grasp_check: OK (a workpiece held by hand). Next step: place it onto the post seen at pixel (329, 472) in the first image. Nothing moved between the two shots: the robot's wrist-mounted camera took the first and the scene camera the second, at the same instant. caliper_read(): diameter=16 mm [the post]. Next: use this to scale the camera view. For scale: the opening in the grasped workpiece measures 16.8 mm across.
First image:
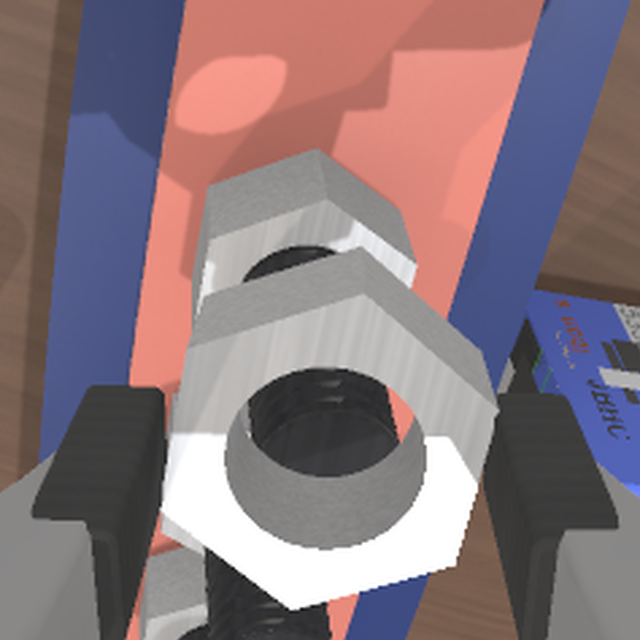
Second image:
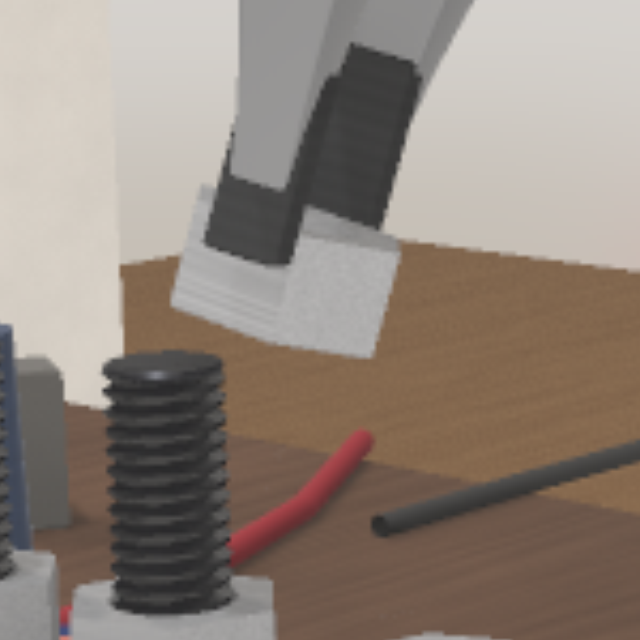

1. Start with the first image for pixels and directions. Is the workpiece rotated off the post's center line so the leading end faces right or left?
right
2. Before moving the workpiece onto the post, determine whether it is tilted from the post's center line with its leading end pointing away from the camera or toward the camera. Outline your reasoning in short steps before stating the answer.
Leading end at (327,396)
10 mm back along its center line: (326,443)
If it were straight, that would be at (338,469)
The difference has a component of 24.3 px toward the camera
At about 8.74 px/mm, that's 24.3 / 8.74 = 2.8 mm
Its rear end leans asin(2.8 / 10) = 16° that way, so its leading end points away from the camera
Answer: away
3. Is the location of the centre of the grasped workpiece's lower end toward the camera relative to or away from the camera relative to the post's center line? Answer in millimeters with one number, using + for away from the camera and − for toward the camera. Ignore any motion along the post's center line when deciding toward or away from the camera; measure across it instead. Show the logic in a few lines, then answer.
The first image: leading end at (327,396), post at (329,472)
The second image: leading end at (271,323), post at (163,362)
Let g be the gap along the axis, d the offset away from the first image's camera, and s the offset to the right in the first image
s ≈ 0.9 mm
In the first image it looks -6.9 mm out along the axis: 0.68 g + 0.74 d = -6.9
In the second image it looks 4.3 mm out along the axis: 0.98 g + 0.05 d - 0.19 s = 4.3
Solving: g = 5.3 mm, d = -14.2 mm
Answer: -14.2
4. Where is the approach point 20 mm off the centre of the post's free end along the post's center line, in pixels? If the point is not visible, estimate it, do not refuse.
(352,618)
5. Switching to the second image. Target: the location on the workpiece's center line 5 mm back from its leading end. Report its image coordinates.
(281,285)
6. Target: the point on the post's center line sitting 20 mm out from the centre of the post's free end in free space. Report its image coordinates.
(156,204)
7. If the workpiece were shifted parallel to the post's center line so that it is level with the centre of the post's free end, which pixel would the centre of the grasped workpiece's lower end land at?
(272,364)
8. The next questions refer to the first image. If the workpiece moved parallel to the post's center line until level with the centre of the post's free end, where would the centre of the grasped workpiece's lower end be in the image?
(321,362)
